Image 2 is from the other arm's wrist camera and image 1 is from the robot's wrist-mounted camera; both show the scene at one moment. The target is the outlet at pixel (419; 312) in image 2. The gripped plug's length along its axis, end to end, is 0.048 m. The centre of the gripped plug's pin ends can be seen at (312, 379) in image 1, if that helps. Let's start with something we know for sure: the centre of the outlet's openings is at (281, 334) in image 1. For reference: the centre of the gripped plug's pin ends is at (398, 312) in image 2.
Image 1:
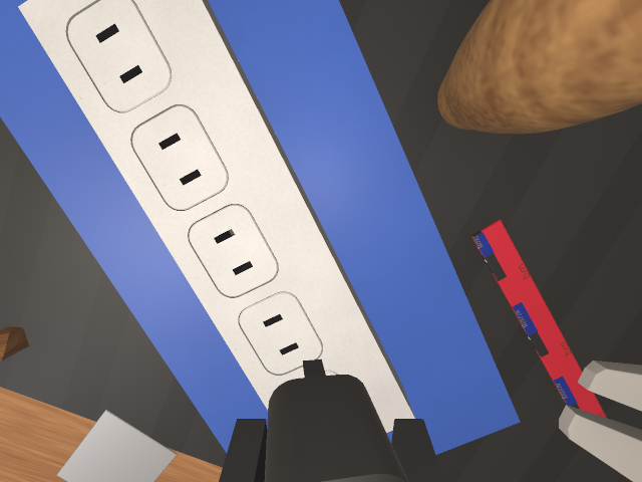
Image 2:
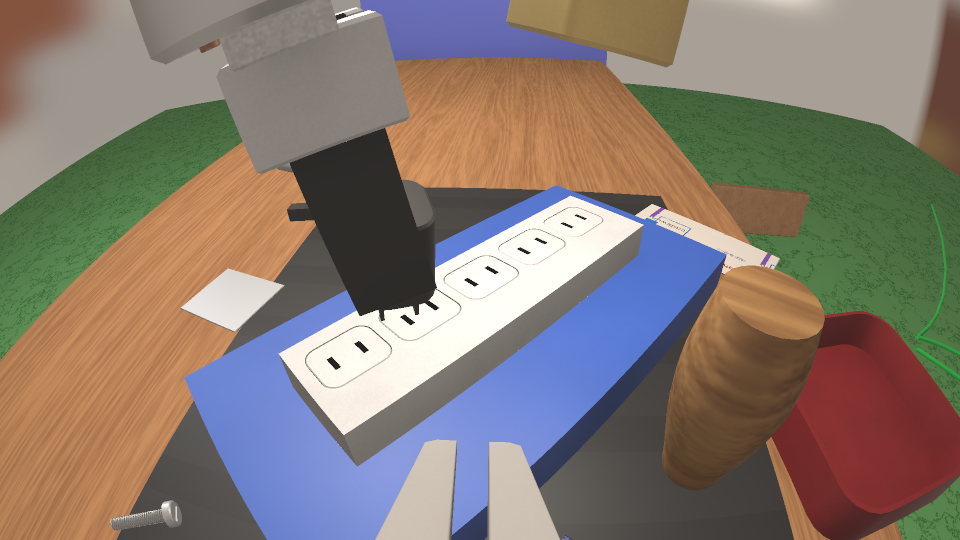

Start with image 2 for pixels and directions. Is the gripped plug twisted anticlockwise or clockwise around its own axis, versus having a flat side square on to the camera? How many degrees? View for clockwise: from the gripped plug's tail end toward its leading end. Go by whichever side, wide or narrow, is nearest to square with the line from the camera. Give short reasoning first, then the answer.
Across its leading end, its midline runs from (379, 315) to (417, 308)
Square to the camera, that would run from (379, 313) to (417, 310)
So it's rolled about 7° anticlockwise
Answer: 7 deg anticlockwise
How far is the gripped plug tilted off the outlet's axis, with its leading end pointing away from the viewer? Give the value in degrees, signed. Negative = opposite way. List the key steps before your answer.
Leading end at (398, 312)
10 mm back along its center line: (397, 293)
If it were straight, that would be at (394, 290)
The difference has a component of 2.5 px toward the viewer
At about 1.7 px/mm, that's 2.5 / 1.7 = 1.5 mm
Its tail end leans asin(1.5 / 10) = 9° that way, so its leading end points away from the viewer
Answer: +9
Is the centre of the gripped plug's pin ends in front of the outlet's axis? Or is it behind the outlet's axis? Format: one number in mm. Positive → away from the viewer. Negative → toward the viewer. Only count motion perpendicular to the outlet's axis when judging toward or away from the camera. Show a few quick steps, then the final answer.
Image 2: leading end at (398, 312), outlet at (419, 312)
Image 1: leading end at (312, 379), outlet at (281, 334)
Let g be the gap along the axis, d the offset away from image 2's camera, and s the offset to the right in image 2
s ≈ -8.1 mm
In image 2 it looks 1.1 mm out along the axis: 0.77 g + 0.64 d + 0.02 s = 1.1
In image 1 it looks 14.1 mm across the axis (right is positive): -0.98 d - 0.19 s = 14.1
Solving: g = 12.3 mm, d = -12.8 mm
Answer: -12.8
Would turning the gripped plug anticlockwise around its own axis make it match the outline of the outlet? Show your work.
Across its leading end, its midline runs from (379, 315) to (417, 308)
Matched to the outlet, that would run from (382, 321) to (413, 303)
So it's rolled about 26° clockwise
Answer: yes
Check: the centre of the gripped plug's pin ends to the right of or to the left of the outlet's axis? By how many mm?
8.1 mm left
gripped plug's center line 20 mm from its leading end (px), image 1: (320, 424)
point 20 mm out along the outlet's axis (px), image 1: (271, 368)
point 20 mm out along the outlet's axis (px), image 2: (414, 272)
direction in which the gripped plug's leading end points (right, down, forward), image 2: [-0.07, 0.74, 0.67]
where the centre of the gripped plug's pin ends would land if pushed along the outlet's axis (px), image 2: (402, 336)
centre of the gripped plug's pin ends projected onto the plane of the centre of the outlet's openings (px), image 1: (313, 357)
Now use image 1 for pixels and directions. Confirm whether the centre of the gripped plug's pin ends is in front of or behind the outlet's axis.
behind
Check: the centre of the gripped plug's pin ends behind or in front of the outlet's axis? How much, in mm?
7.1 mm behind
